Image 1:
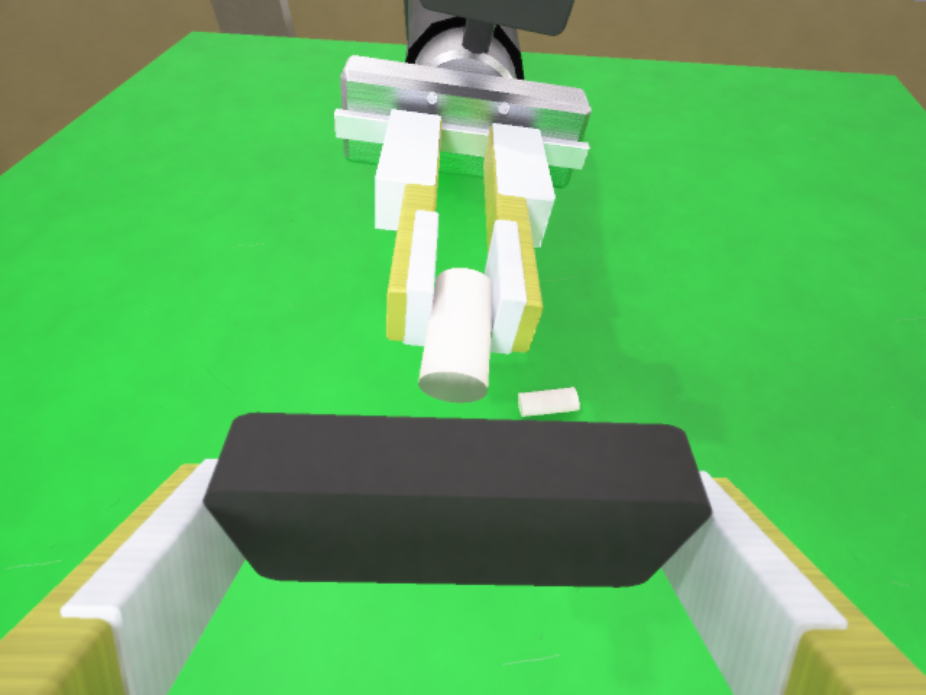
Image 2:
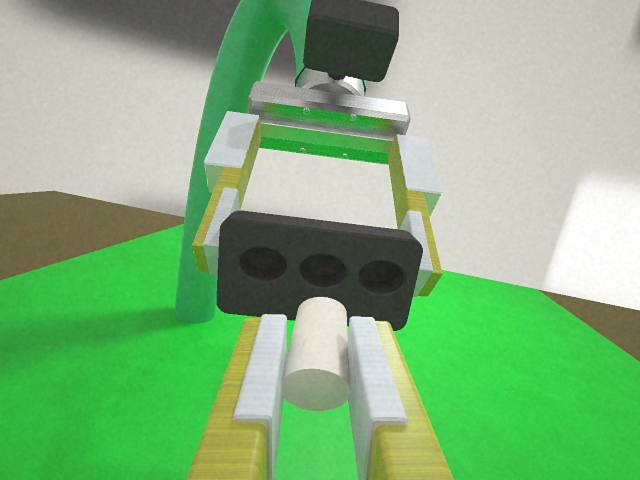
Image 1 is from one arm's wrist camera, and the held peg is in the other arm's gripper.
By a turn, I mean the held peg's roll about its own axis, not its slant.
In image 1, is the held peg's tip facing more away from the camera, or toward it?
toward
